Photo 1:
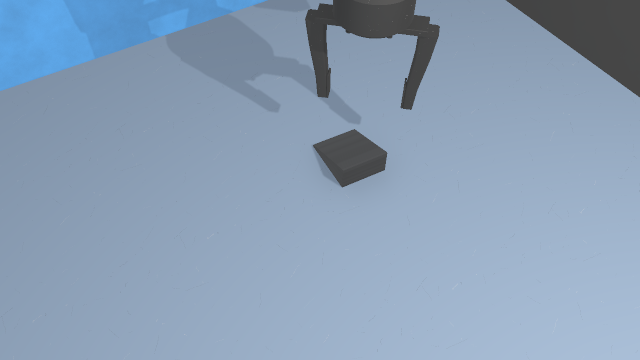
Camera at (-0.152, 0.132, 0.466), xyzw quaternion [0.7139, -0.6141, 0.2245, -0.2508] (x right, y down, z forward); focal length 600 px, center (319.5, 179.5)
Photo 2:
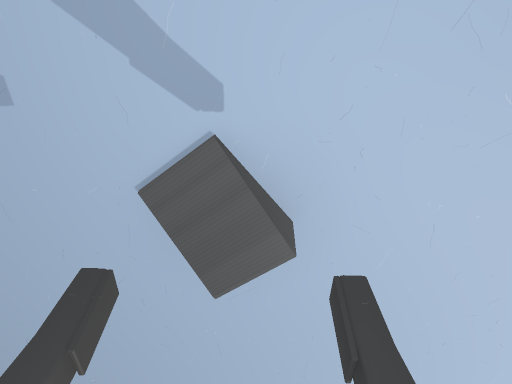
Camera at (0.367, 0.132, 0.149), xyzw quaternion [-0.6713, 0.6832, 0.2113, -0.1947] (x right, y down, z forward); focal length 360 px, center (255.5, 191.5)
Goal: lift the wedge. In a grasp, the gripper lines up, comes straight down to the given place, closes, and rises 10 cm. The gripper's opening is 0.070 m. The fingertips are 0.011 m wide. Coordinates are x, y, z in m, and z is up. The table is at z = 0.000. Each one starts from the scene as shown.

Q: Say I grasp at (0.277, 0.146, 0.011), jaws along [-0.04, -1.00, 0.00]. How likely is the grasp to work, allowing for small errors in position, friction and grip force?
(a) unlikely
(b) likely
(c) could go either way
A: a

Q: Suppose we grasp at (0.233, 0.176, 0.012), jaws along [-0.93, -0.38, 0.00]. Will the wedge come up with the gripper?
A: No.
